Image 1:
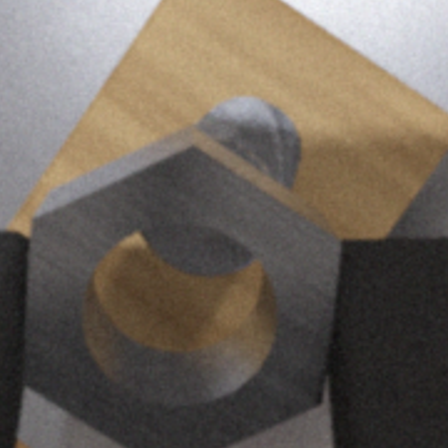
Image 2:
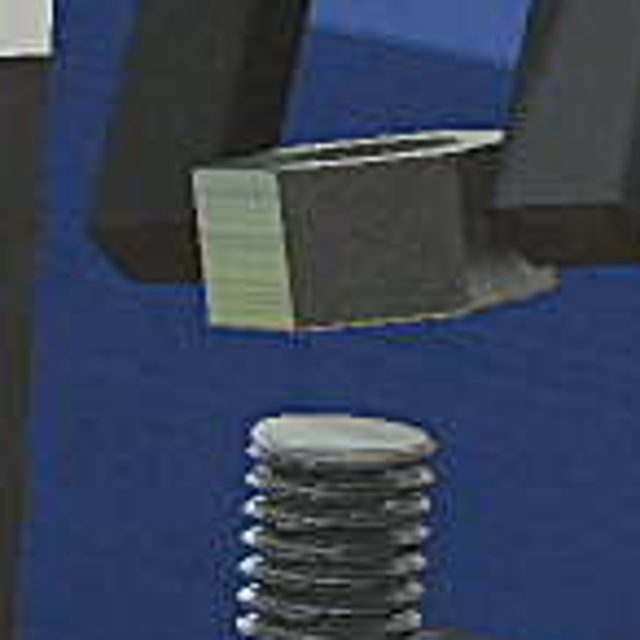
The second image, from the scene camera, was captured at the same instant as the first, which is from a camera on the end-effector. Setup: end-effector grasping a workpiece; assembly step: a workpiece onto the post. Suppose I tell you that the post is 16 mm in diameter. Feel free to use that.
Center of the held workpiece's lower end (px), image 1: (178, 273)
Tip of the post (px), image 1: (205, 209)
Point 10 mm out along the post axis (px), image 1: (189, 232)
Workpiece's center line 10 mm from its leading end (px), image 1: (179, 304)
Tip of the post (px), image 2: (342, 431)
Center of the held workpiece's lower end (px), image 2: (383, 308)
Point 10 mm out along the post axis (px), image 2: (350, 316)
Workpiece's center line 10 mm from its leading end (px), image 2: (370, 192)
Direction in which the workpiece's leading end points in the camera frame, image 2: [0.10, 0.99, 0.12]
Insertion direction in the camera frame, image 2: [-0.08, 0.98, 0.18]
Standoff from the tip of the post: 10.3 mm
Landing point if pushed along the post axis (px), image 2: (374, 426)
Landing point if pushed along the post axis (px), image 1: (196, 246)
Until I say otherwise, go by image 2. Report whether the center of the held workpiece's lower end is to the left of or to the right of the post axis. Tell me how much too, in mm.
2.7 mm right
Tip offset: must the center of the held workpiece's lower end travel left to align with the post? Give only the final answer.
Yes
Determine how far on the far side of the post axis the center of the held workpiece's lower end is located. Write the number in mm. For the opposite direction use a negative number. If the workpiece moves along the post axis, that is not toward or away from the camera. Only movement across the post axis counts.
3.3
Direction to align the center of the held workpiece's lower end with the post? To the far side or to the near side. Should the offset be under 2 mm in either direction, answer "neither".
Near side
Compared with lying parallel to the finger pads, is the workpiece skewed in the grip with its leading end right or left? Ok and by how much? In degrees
1 degree right
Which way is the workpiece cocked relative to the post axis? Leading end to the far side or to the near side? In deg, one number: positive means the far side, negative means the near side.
-4
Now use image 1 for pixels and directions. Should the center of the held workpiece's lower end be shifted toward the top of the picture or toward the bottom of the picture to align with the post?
Up
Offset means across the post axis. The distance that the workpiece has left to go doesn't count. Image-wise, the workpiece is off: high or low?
Low
